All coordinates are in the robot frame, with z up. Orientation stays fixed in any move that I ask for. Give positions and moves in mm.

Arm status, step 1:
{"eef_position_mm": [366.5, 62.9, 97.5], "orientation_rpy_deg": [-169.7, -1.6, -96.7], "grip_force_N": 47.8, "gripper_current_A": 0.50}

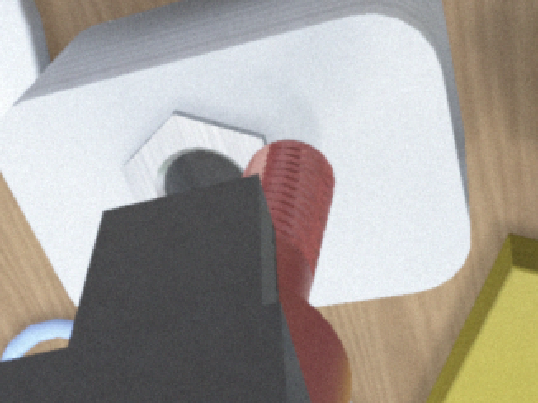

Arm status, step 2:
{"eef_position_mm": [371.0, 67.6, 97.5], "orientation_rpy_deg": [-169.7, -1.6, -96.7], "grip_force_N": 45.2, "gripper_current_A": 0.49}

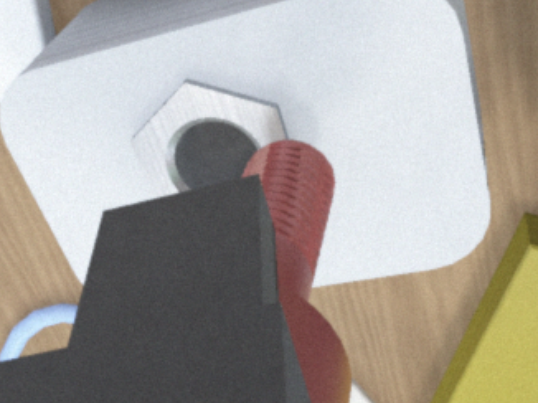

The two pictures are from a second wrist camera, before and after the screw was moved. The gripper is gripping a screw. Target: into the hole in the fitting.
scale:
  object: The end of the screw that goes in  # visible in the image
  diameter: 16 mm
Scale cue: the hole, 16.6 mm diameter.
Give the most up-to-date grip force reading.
45.2 N
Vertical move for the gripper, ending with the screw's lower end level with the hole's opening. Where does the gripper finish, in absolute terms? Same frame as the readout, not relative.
[371.0, 67.6, 88.9]
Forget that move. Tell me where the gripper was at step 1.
[366.5, 62.9, 97.5]
